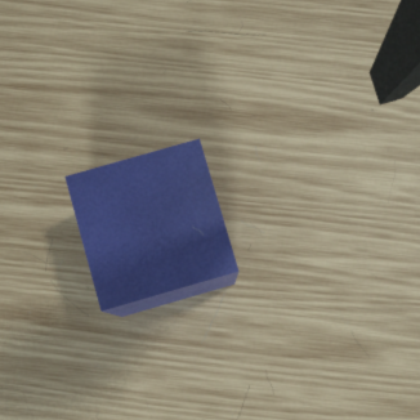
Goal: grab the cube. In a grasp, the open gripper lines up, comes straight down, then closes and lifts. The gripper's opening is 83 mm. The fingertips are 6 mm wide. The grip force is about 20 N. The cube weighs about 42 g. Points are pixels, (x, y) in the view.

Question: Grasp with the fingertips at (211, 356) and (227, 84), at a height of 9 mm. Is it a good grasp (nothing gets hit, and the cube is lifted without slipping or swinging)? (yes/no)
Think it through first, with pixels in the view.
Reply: Way in: clear.
The fingers overlap it by 27 mm from their tips.
They meet a corner or a slope.
That's too steep for friction to hold.
Answer: no
